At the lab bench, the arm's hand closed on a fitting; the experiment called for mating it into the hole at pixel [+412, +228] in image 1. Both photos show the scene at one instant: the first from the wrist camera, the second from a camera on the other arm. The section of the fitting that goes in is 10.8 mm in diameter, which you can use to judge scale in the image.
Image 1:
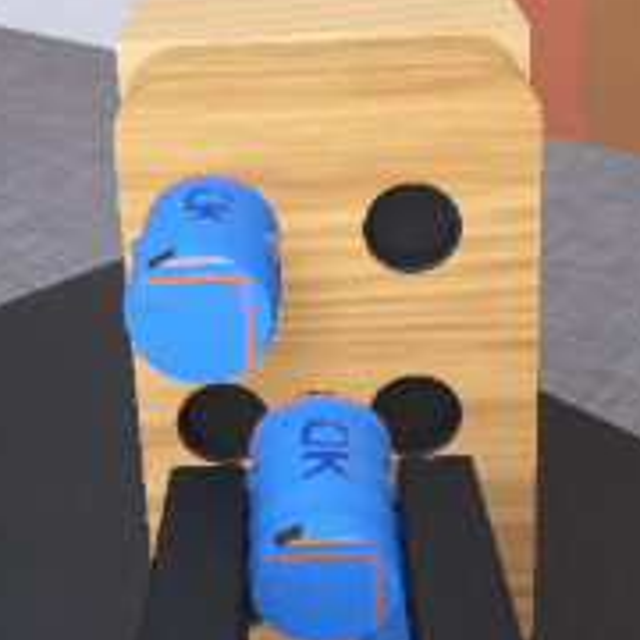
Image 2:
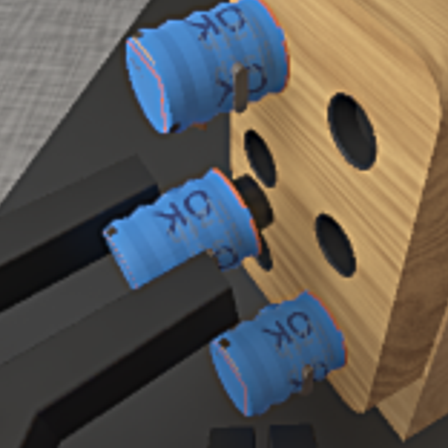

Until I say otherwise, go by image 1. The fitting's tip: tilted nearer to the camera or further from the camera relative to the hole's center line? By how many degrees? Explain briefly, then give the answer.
If it were straight, the fitting would be seen about 33° from end-on
It's seen about 40° from end-on
Its back end leans 40 - 33 = 7° further from the camera, so its tip points nearer to the camera
Answer: 7° nearer
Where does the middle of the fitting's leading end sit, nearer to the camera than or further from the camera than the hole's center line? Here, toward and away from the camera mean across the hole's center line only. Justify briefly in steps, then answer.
Image 1: tip at [319, 422], hole at [412, 228]
Image 2: tip at [259, 198], hole at [351, 132]
Let g be the gap along the axis, d the offset away from image 1's camera, and s the offset to the right in image 1
s ≈ -15.0 mm
In image 1 it looks 22.1 mm out along the axis: 0.42 g + 0.9 d + 0.1 s = 22.1
In image 2 it looks 20.4 mm out along the axis: 0.87 g + 0.36 d - 0.35 s = 20.4
Solving: g = 8.1 mm, d = 22.4 mm
Answer: Further
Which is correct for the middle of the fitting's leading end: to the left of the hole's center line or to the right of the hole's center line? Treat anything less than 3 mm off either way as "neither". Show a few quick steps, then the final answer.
Tip at [319, 422], hole at [412, 228]
Gap along the axis ≈ 8.4 mm
Pushed straight in, it lands at [317, 388]
Its miss has a component of 111.9 px to the left
Scale that way ≈ 7.45 px/mm
Offset = 111.9 / 7.45 = 15.0 mm
Answer: Left
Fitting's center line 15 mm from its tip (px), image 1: [322, 505]
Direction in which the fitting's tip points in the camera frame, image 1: [-0.02, -0.43, 0.90]
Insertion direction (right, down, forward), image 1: [-0.01, -0.31, 0.95]
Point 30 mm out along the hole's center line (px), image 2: [183, 204]
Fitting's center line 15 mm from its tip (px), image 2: [189, 237]
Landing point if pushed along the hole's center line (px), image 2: [296, 181]
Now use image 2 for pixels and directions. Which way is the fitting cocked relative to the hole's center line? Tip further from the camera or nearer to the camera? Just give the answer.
Nearer
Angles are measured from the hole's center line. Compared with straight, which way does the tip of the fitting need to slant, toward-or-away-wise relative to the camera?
Away from the camera
